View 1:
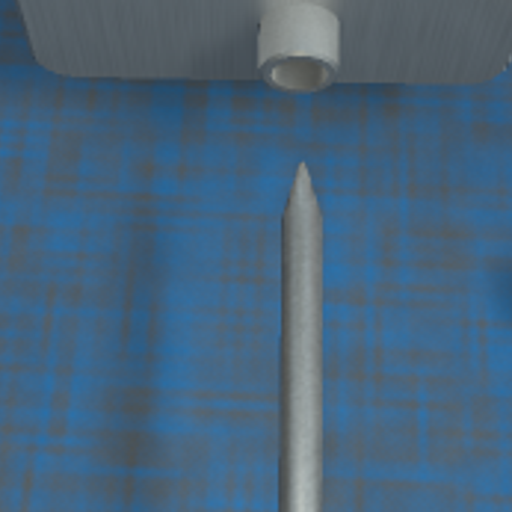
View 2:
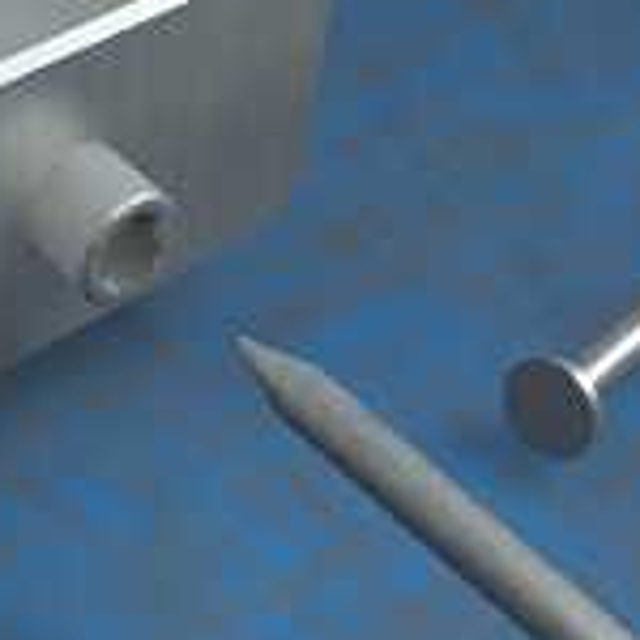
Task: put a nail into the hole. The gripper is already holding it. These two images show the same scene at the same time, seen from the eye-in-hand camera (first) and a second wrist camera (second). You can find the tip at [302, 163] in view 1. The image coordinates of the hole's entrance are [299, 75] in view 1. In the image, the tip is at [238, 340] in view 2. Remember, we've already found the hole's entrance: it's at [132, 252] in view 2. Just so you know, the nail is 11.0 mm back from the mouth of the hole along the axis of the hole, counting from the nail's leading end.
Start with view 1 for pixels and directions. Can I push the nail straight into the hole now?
Yes. It's lined up and straight, so guide it straight in.
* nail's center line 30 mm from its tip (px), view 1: [301, 436]
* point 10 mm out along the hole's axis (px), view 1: [299, 154]
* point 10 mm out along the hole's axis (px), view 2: [226, 333]
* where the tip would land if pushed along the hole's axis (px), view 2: [135, 252]
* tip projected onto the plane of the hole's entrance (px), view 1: [302, 75]
